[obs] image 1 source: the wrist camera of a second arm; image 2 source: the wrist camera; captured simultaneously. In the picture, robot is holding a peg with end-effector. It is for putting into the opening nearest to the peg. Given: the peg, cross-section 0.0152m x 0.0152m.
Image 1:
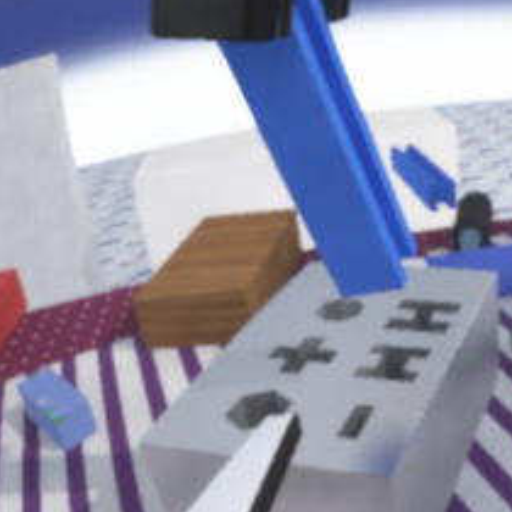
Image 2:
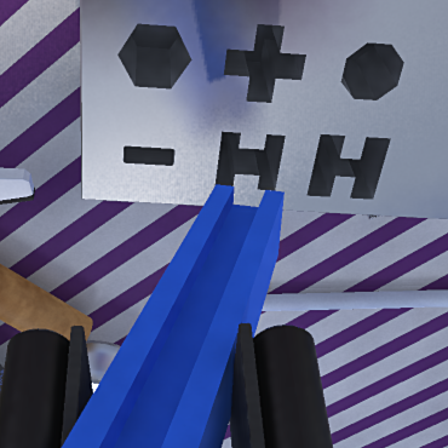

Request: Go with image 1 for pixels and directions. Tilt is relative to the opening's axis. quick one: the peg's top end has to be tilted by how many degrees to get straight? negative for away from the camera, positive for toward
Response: -11.0°
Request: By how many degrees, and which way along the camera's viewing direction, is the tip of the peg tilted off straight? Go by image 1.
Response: 11.0° away from the camera
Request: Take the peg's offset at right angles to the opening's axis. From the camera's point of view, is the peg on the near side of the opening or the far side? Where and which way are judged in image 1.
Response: The near side.
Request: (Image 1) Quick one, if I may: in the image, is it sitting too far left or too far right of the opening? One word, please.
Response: left
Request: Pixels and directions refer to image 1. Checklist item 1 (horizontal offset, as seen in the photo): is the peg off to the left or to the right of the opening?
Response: Left
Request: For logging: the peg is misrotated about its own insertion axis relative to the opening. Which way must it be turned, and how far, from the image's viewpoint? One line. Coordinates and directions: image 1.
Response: clockwise 4.3 degrees
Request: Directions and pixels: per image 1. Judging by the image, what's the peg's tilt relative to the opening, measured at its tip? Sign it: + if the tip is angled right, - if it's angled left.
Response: 15.5°
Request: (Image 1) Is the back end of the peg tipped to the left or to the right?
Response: left
